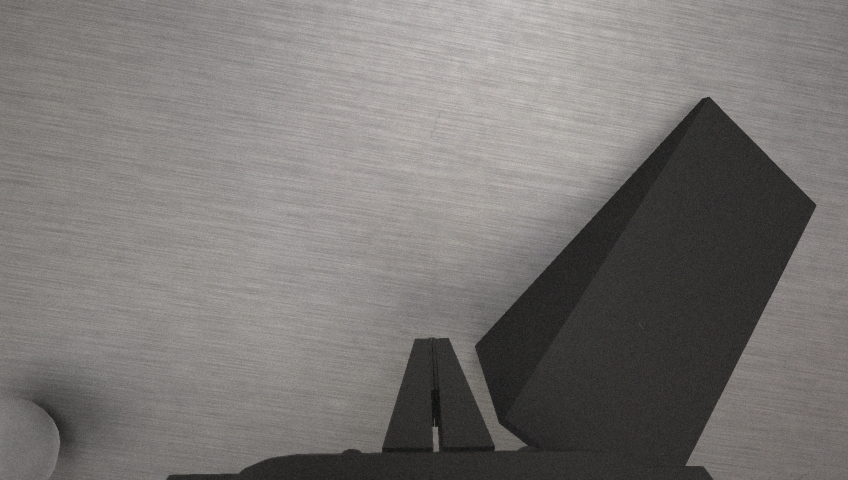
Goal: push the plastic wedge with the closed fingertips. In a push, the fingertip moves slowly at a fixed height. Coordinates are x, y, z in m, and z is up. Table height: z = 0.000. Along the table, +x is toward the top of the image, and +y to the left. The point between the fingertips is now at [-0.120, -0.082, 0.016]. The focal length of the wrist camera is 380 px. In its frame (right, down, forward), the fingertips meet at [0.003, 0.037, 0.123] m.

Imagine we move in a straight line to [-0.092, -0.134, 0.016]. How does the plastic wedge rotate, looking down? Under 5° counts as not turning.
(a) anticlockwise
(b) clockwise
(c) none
b

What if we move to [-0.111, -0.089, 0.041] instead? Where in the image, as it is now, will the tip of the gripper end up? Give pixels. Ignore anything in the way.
[461, 369]

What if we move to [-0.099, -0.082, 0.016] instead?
[430, 294]
